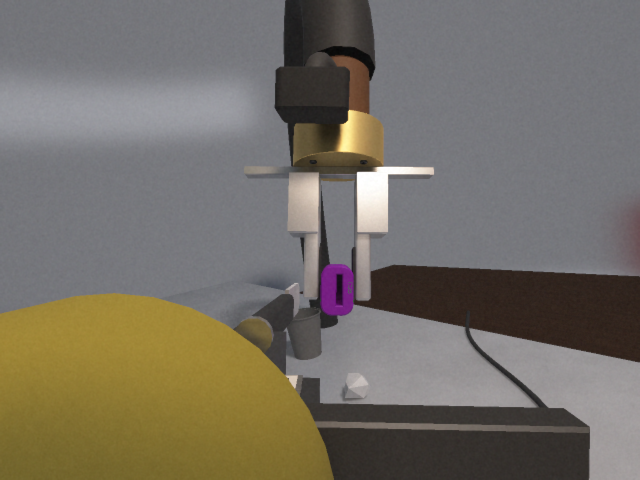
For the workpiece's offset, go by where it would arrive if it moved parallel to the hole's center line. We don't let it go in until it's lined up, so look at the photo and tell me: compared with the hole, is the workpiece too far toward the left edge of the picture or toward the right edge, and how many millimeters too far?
Toward the left edge, 25.8 mm

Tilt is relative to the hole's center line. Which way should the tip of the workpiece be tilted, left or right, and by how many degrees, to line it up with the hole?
Left, 3 degrees

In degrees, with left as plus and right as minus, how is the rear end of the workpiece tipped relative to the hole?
+3°

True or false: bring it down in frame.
False

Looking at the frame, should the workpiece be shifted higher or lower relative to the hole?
Higher

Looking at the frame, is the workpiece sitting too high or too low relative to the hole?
Too low
